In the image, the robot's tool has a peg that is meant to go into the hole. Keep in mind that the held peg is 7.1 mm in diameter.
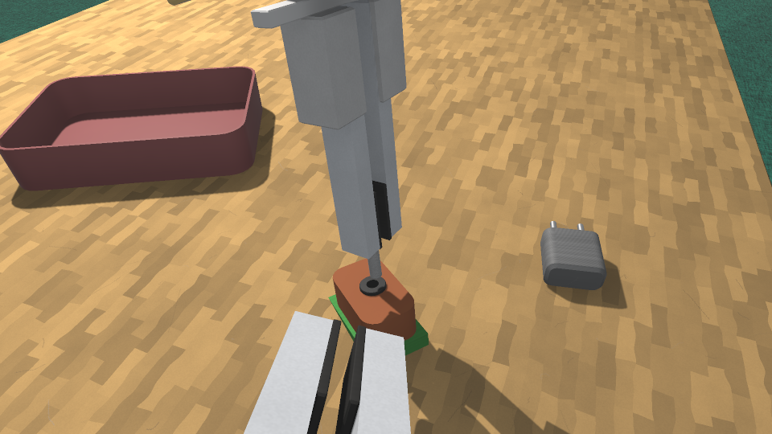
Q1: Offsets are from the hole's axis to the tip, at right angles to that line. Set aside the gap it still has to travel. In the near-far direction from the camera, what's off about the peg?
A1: It's too near the camera.
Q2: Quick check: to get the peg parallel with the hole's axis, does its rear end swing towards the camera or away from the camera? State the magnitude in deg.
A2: 1° towards
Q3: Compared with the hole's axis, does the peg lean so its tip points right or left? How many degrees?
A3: 1° right
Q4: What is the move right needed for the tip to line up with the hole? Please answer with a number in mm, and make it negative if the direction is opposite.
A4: -2.7
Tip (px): x=376, y=274
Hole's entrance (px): x=372, y=283
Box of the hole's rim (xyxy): [366, 279, 378, 288]
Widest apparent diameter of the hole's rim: 13 px
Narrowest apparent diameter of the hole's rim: 8 px
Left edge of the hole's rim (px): x=366, y=284
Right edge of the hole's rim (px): x=378, y=283
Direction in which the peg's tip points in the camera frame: [0.10, 0.84, 0.53]
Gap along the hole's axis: 8.4 mm
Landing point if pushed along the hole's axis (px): x=377, y=285
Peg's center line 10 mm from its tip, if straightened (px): x=374, y=261
